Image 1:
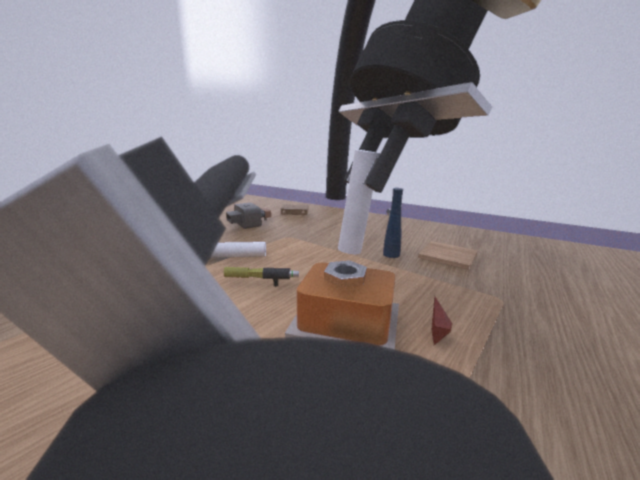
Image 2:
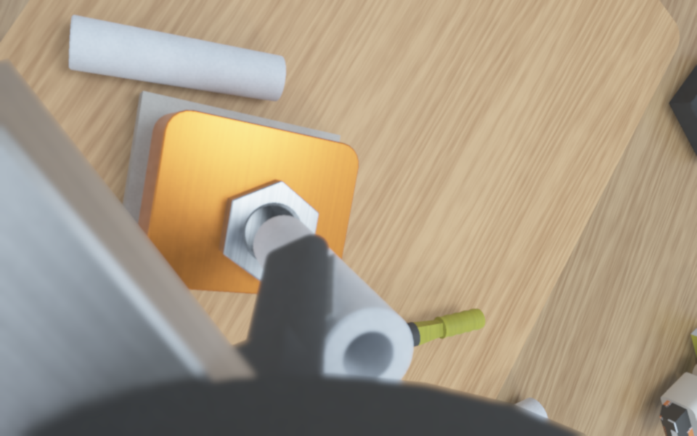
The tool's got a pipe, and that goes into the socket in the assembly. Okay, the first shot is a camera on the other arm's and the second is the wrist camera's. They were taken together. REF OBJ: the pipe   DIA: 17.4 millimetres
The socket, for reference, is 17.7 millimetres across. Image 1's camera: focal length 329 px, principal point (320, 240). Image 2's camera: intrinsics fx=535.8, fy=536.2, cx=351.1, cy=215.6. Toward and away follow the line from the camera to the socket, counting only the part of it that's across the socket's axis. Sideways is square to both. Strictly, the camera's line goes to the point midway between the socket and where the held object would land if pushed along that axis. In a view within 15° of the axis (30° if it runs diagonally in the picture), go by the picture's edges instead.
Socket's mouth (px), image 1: (345, 268)
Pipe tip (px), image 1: (349, 250)
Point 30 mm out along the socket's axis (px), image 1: (347, 230)
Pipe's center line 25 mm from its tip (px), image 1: (355, 217)
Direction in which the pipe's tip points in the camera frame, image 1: [-0.15, 0.95, 0.27]
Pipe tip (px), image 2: (282, 244)
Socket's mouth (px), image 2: (273, 232)
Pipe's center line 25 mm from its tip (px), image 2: (303, 271)
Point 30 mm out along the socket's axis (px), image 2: (307, 251)
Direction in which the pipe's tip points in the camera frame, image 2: [-0.33, -0.22, 0.92]
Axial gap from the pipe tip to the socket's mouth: 15 mm
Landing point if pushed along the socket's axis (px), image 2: (267, 235)
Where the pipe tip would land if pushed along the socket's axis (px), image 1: (348, 268)

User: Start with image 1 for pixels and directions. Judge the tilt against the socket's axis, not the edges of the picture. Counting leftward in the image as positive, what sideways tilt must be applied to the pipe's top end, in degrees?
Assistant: 7°

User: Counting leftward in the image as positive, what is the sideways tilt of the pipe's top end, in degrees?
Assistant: -7°

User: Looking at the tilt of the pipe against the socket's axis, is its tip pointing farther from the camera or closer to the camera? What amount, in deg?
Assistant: 5 degrees closer

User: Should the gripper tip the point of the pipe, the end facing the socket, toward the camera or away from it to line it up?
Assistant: Away from it

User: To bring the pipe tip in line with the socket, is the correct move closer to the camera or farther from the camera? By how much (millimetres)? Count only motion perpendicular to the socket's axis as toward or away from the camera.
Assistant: 1 mm closer

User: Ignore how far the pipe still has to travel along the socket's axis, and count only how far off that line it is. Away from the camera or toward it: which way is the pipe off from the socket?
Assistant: away

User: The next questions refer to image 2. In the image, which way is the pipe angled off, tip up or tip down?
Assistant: Tip up

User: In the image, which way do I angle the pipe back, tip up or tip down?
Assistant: Tip down
